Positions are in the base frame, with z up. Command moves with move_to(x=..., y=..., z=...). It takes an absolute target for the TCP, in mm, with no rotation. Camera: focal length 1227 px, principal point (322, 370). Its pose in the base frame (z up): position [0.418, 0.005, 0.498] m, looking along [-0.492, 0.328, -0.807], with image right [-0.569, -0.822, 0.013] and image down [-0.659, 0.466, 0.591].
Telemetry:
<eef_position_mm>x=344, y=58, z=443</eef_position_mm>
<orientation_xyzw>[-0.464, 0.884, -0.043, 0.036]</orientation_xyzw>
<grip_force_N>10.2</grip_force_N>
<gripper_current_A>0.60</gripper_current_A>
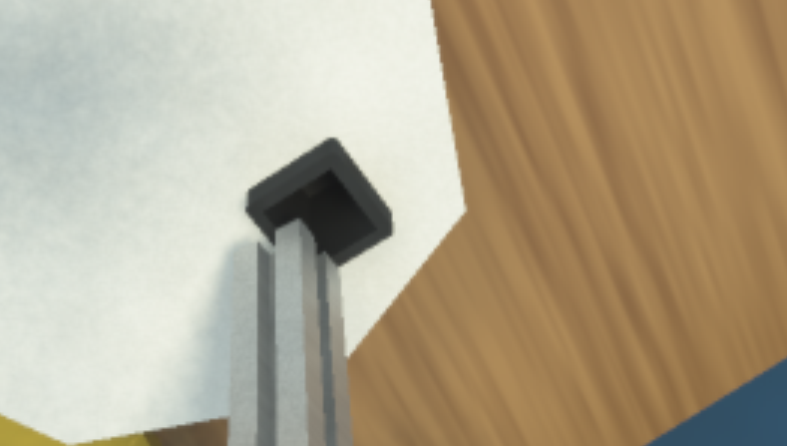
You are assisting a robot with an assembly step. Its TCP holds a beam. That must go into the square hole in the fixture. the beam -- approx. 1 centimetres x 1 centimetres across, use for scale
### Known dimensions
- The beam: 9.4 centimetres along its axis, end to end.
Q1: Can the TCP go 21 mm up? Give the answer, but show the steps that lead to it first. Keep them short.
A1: Now at x=344, y=58, z=443
Move by x=0, y=0, z=21
x: 344 + 0 = 344
y: 58 + 0 = 58
z: 443 + 21 = 464
Answer: move_to(x=344, y=58, z=464)
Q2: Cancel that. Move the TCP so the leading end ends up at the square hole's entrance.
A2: move_to(x=346, y=51, z=442)
